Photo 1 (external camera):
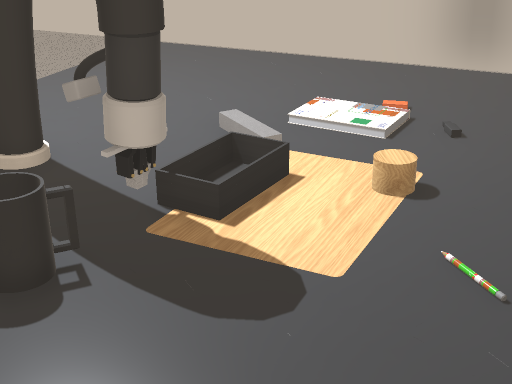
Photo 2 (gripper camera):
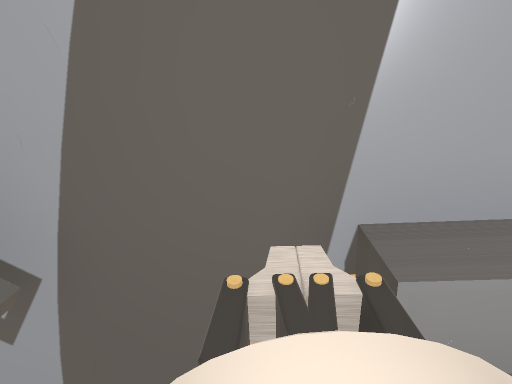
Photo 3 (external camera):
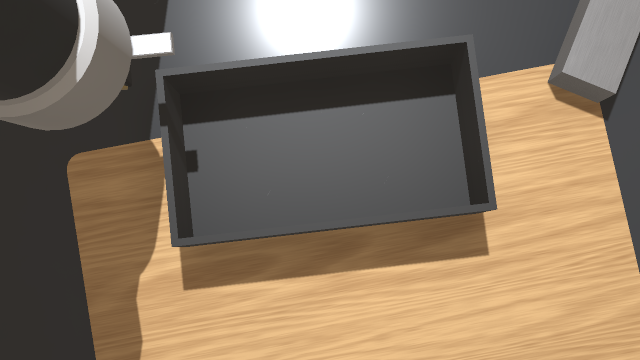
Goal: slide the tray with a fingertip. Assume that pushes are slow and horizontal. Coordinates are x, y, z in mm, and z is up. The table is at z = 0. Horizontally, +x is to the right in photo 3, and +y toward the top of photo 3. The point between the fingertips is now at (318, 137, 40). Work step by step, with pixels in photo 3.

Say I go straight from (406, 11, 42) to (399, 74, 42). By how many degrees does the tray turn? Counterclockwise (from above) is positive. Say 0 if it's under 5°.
Center of mass: (324, 147)
Path: (250, 303) to (238, 188)
Looking along the push, its line passes 50 mm left of the center of mass.
Pushing on the left turns it clockwise.
Answer: -17
